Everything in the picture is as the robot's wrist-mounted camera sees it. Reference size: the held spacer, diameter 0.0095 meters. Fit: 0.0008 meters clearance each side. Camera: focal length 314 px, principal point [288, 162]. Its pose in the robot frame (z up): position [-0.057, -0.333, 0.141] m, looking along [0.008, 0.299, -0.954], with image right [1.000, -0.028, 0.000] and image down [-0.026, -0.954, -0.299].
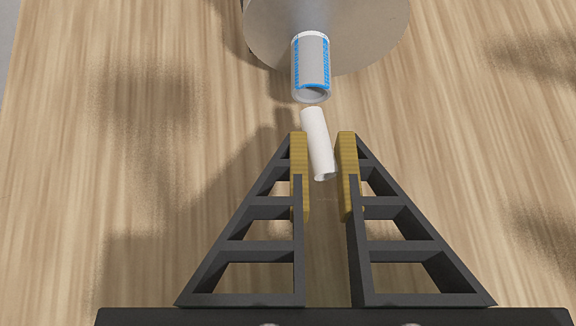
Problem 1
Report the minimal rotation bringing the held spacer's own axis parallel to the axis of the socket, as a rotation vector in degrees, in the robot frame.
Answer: [5, 0, -11]

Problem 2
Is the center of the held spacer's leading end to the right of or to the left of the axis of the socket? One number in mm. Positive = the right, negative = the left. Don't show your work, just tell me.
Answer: -0.5

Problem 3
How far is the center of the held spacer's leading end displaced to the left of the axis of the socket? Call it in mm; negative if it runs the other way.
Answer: 0.5

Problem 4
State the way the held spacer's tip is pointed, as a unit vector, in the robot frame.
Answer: [-0.16, 0.98, -0.09]

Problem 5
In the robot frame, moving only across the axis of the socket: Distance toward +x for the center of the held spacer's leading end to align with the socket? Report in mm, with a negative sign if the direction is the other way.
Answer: 0.6

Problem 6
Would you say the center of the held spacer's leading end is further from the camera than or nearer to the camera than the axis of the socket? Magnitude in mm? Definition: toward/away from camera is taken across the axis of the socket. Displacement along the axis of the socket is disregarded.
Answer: nearer, 0.8 mm

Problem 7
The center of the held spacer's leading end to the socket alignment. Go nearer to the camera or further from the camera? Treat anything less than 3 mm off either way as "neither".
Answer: neither

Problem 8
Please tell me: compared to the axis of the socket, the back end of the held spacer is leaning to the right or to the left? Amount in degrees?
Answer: right, 11°

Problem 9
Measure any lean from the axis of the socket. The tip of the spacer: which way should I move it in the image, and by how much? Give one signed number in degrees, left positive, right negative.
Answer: -11°

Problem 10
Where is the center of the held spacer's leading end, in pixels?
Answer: [310, 112]

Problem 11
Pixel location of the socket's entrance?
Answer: [311, 95]

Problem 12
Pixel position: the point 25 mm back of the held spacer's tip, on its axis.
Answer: [325, 171]

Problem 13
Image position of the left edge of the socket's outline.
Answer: [297, 95]

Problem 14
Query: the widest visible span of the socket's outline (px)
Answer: 28 px

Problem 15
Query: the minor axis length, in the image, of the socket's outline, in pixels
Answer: 14 px

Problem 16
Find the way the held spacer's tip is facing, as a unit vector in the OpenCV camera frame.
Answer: [-0.19, -0.91, 0.38]

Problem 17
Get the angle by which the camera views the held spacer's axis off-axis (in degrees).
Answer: 60°

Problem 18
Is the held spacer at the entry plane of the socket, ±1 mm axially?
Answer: no

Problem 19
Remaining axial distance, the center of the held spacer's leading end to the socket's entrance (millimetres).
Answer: 8.3 mm

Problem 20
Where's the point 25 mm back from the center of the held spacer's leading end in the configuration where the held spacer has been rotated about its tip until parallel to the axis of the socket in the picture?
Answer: [311, 174]

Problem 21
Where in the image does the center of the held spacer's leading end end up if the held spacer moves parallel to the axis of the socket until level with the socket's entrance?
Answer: [310, 94]

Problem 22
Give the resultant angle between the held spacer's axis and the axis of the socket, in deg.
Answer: 12°
